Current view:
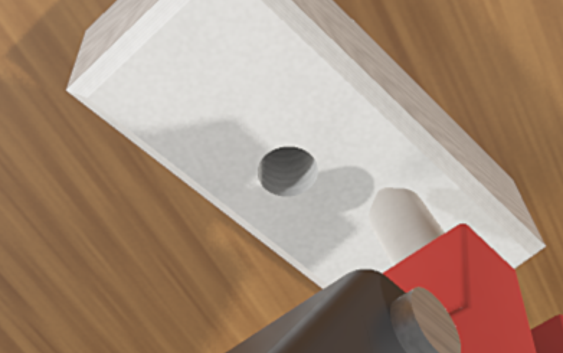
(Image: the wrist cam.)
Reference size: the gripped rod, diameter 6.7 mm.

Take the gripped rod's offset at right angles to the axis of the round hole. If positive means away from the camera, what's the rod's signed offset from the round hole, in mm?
+4 mm
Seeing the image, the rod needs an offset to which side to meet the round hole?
The left
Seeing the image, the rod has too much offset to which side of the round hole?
The right
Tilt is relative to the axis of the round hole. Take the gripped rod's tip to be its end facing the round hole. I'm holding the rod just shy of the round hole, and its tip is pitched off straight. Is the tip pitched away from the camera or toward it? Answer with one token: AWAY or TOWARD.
AWAY
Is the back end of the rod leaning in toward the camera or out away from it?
toward
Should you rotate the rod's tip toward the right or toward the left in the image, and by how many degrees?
Toward the right, 10°
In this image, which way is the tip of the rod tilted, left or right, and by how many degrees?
Left, 10 degrees
